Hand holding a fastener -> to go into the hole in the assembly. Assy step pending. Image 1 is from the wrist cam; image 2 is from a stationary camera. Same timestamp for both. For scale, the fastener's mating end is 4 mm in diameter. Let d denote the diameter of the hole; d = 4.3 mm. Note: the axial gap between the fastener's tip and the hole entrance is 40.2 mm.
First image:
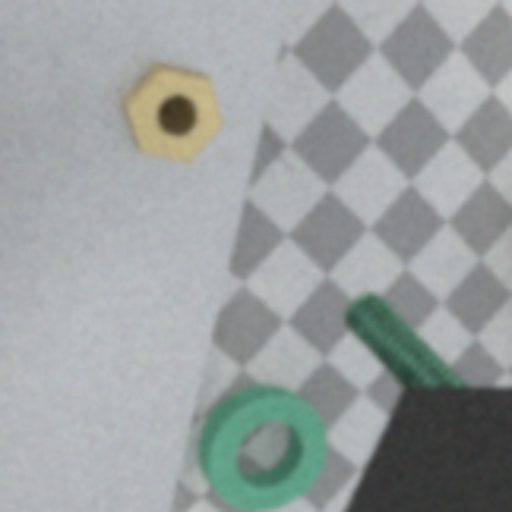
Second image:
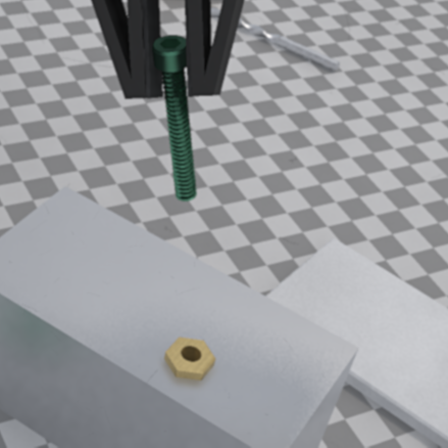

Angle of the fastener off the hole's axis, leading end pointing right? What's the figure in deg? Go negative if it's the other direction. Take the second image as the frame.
14

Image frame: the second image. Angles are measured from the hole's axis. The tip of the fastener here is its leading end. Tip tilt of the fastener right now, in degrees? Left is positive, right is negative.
-14°
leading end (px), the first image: (363, 310)
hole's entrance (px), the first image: (177, 115)
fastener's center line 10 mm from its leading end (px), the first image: (424, 375)
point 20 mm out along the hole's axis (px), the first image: (256, 163)
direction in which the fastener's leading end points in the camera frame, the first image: [-0.56, -0.57, 0.60]
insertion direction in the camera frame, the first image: [-0.53, -0.39, 0.75]
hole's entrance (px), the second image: (191, 353)
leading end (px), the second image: (186, 195)
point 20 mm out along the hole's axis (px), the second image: (208, 284)
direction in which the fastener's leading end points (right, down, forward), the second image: [0.10, 0.76, 0.64]
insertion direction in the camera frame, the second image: [-0.14, 0.75, 0.64]
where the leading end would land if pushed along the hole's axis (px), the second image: (154, 344)
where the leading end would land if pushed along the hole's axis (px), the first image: (187, 189)

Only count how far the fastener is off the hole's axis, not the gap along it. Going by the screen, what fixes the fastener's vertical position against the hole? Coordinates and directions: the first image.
Bring it higher
